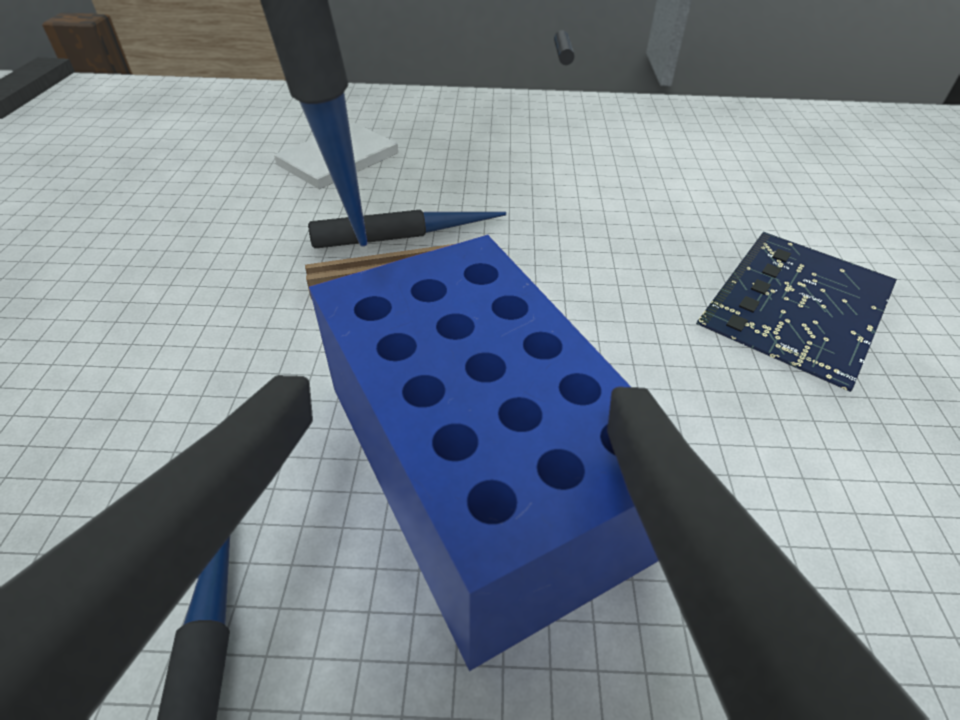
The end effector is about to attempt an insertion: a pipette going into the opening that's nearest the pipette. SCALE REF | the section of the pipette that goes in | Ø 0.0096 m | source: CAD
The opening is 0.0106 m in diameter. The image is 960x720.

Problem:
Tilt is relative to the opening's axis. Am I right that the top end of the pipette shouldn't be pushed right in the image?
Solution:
No
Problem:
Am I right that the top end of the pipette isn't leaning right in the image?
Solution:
Yes
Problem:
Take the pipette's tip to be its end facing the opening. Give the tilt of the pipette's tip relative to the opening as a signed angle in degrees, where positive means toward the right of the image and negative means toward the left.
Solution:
+6°
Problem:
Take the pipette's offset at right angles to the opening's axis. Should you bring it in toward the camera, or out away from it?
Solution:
Out away from it
